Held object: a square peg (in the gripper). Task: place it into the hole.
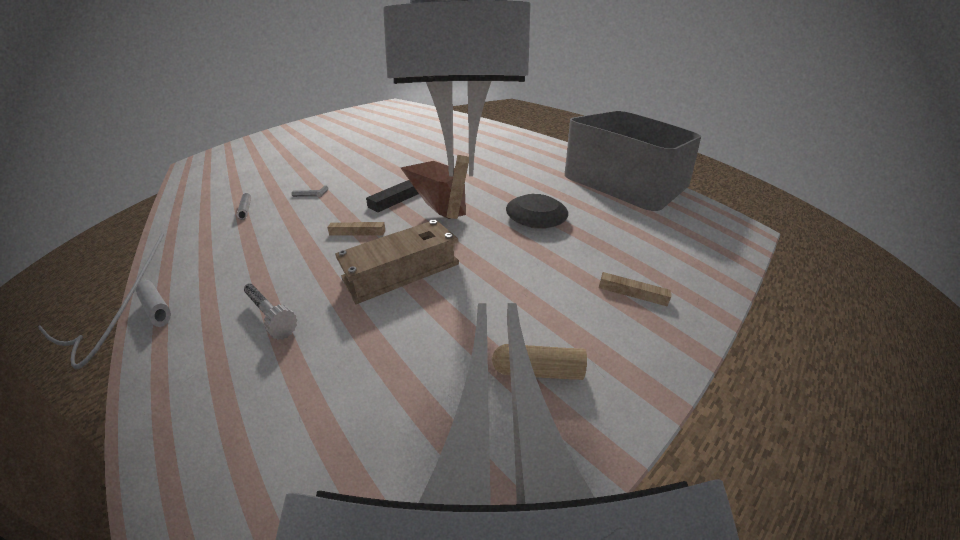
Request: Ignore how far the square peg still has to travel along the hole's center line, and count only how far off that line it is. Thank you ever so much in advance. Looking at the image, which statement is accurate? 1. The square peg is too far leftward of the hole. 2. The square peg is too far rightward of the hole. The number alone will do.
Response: 2
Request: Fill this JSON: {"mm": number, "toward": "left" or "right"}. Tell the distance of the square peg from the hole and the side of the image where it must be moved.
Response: {"mm": 23, "toward": "left"}
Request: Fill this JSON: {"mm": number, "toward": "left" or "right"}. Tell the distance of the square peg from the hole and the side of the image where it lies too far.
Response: {"mm": 23, "toward": "right"}
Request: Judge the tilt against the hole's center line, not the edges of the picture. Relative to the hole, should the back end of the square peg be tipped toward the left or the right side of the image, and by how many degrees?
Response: Toward the left side, 9 degrees
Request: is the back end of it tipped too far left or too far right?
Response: right
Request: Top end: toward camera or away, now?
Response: toward
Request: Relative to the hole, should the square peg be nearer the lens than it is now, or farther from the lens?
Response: Nearer
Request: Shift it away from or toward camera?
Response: Toward
